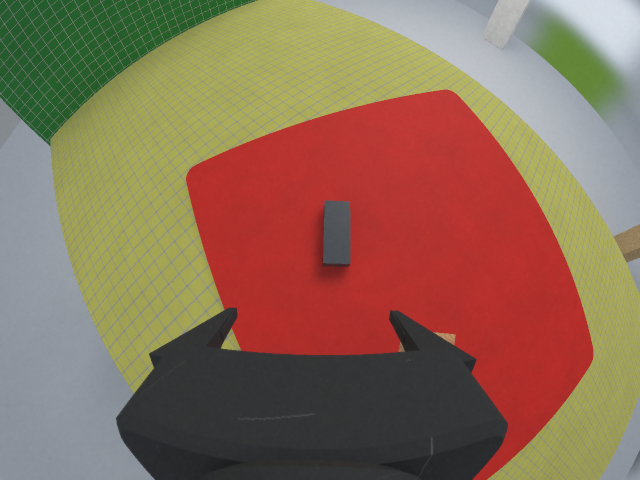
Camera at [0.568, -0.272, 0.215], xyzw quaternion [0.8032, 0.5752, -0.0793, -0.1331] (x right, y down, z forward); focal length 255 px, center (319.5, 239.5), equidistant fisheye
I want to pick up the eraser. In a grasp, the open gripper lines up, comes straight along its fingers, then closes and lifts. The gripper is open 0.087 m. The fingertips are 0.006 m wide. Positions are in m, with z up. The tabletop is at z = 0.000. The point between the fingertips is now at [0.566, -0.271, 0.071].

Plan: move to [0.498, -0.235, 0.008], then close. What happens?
It's held firmly, and lifts cleanly.

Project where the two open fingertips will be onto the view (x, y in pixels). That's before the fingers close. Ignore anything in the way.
[278, 226] and [377, 228]

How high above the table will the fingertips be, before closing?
0.008 m
